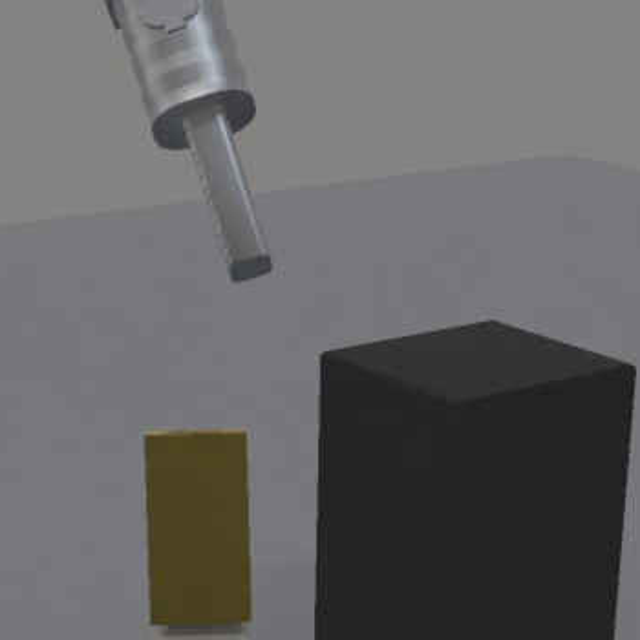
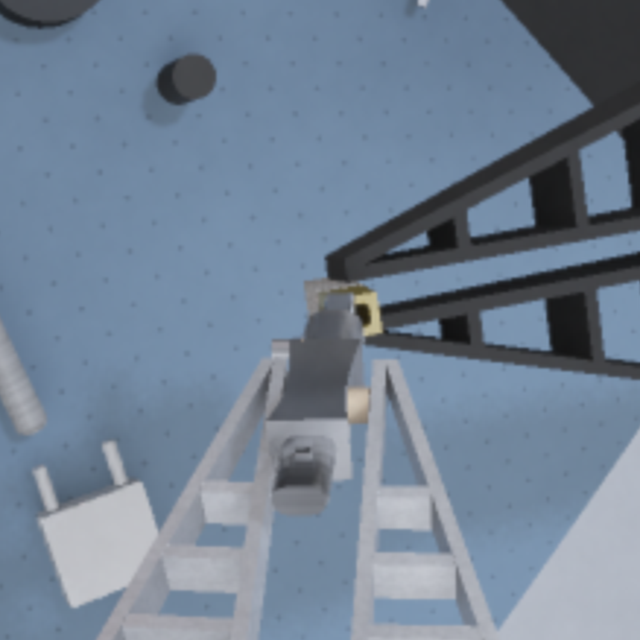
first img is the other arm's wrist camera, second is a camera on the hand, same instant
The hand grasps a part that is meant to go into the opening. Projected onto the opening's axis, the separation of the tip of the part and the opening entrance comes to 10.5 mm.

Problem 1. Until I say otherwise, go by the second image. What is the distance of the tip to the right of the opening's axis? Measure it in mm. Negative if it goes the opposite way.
-3.7
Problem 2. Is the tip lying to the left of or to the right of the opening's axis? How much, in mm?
left, 3.7 mm
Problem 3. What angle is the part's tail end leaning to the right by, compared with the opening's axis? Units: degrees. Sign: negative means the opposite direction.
-13
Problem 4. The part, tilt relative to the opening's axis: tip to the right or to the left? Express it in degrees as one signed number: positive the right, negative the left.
13
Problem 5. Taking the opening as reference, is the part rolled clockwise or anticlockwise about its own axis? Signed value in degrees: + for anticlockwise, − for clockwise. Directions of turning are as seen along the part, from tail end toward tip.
-4
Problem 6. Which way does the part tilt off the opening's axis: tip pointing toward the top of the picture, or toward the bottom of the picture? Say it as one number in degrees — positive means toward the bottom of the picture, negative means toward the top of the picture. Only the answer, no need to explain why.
-17
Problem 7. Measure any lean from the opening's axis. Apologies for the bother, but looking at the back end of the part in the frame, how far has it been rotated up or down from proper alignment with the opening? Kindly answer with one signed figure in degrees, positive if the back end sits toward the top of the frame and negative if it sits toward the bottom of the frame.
-17°
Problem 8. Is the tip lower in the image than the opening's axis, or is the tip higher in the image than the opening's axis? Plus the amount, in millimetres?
higher, 3.5 mm
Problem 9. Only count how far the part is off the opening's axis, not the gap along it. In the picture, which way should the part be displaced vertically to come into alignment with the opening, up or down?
Down
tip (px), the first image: (251, 269)
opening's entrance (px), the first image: (195, 431)
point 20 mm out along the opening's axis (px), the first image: (186, 117)
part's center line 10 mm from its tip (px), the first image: (208, 133)
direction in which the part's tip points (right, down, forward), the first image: [0.29, 0.94, -0.20]
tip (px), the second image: (341, 302)
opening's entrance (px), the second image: (355, 316)
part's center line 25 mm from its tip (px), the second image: (324, 379)
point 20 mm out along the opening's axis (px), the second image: (378, 334)
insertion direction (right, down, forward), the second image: [-0.21, -0.10, 0.97]
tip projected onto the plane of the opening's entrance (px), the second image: (330, 294)
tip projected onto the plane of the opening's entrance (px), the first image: (255, 428)
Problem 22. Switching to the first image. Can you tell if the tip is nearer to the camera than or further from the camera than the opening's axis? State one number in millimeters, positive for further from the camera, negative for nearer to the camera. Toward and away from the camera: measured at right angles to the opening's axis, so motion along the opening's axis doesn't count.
3.3
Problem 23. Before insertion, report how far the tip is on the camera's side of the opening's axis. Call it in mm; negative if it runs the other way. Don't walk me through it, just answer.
-3.3
